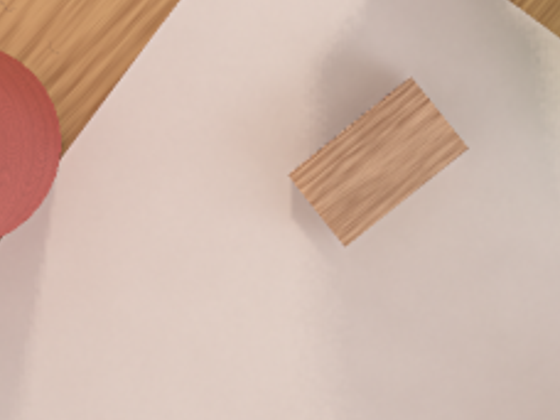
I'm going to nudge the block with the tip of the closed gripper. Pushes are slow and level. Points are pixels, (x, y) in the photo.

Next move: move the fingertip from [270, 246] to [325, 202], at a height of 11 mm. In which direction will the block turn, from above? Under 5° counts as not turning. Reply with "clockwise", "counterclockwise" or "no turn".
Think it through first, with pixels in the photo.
In the photo, it goes mostly right.
The center of mass is at [377, 160].
The push's line passes through the center of mass.
Pushing right, through the center of mass, slides it with almost no turn.
Answer: no turn
